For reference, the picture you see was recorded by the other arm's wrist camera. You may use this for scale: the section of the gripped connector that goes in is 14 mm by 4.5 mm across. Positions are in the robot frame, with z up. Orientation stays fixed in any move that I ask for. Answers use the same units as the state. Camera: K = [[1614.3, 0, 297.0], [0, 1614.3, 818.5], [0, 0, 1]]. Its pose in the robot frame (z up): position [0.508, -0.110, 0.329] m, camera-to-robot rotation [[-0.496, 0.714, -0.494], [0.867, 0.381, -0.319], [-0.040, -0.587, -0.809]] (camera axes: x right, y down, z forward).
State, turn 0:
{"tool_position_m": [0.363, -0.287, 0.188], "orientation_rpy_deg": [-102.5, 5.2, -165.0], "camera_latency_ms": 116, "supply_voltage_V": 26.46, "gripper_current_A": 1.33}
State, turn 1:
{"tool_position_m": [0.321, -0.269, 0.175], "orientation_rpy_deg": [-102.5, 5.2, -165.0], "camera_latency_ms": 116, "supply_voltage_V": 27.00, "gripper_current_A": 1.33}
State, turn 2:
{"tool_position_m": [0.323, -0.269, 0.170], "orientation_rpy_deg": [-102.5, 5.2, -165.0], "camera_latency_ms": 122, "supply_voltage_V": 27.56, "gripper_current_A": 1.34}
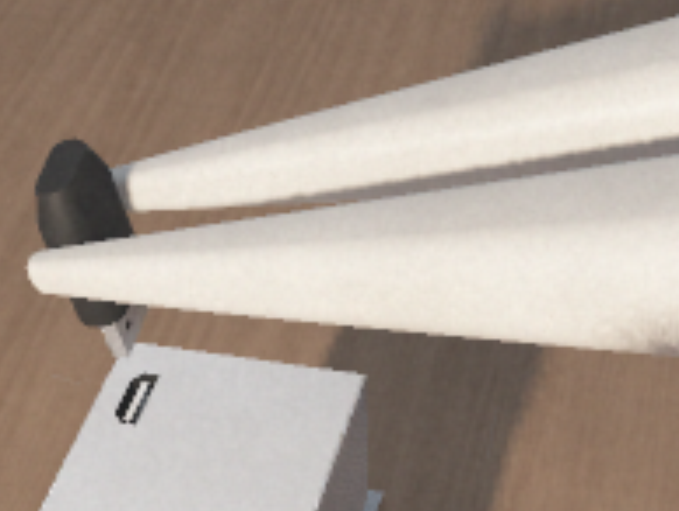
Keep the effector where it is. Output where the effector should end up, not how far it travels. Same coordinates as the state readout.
[0.323, -0.269, 0.170]
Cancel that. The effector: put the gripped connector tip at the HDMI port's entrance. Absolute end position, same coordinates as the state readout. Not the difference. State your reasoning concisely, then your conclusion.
Now at [0.323, -0.269, 0.170]
Move by [0.000, -0.001, -0.016]
x: 0.323 + 0.000 = 0.323
y: -0.269 - 0.001 = -0.270
z: 0.170 - 0.016 = 0.154
Answer: [0.323, -0.270, 0.154]
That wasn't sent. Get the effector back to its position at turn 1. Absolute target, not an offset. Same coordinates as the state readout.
[0.321, -0.269, 0.175]
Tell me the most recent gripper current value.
1.34 A
